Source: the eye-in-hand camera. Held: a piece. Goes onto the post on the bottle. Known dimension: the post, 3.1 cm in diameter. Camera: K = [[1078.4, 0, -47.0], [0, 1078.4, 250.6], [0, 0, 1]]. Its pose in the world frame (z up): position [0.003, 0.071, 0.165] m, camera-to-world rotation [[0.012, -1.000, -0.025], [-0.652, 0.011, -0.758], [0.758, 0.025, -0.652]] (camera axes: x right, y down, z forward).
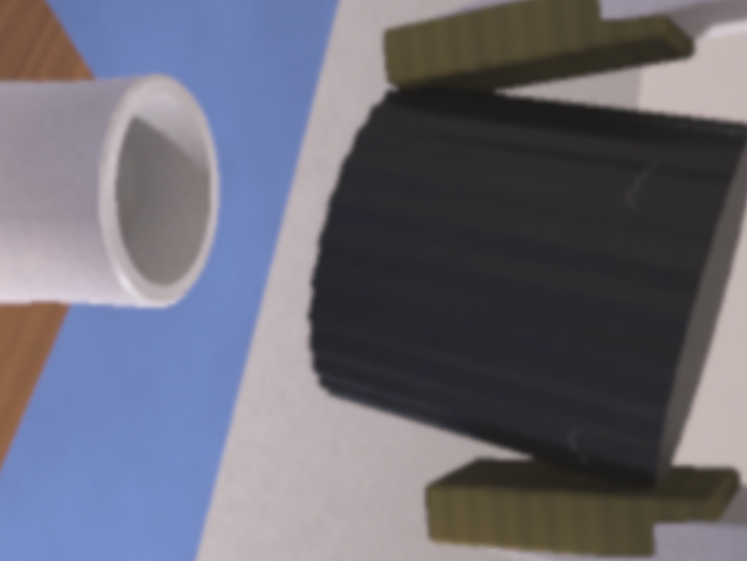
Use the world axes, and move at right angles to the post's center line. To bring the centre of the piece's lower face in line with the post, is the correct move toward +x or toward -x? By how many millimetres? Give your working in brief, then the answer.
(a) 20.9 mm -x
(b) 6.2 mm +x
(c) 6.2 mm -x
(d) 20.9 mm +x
Move toward the bottom of the picture ≈ -6.1 mm, along [-1.00, -0.01, 0.00]
Move further from the camera ≈ 5.3 mm, along [0.01, -1.00, 0.00]
x: -6.1 × -1.0 + 5.3 × 0.01 = 6.2 mm
Final answer: b
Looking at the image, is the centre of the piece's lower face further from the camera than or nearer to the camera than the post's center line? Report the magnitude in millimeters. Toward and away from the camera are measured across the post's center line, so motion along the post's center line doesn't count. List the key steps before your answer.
Leading end at (376, 242), post at (166, 191)
Gap along the axis ≈ 29.5 mm
Pushed straight on, it lands at (145, 238)
Its miss has a component of 20.7 px nearer to the camera
Scale that way ≈ 3.89 px/mm
Offset = 20.7 / 3.89 = 5.3 mm
Final answer: 5.3 mm nearer
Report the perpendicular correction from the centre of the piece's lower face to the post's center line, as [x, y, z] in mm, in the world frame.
[6.2, -5.2, 0.0]
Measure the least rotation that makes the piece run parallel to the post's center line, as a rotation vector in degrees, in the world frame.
[-2, 11, 0]
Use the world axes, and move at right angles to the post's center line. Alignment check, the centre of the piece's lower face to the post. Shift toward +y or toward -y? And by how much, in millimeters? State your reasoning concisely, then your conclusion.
Move toward the bottom of the picture ≈ -6.1 mm, along [-1.00, -0.01, 0.00]
Move further from the camera ≈ 5.3 mm, along [0.01, -1.00, 0.00]
y: -6.1 × -0.01 + 5.3 × -1.0 = -5.2 mm
Final answer: 5.2 mm -y
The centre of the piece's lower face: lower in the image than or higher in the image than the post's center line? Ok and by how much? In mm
6.1 mm lower
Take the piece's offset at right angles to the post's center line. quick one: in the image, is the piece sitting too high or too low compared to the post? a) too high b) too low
b
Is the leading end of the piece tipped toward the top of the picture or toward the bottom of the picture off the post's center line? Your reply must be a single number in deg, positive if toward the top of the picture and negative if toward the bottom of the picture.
+11
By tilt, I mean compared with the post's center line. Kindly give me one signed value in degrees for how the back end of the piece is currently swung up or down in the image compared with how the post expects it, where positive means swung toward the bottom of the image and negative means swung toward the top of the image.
+11°
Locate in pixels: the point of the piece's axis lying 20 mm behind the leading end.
(575, 284)
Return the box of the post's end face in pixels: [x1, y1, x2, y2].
[105, 78, 218, 302]
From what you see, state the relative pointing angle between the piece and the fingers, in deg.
18
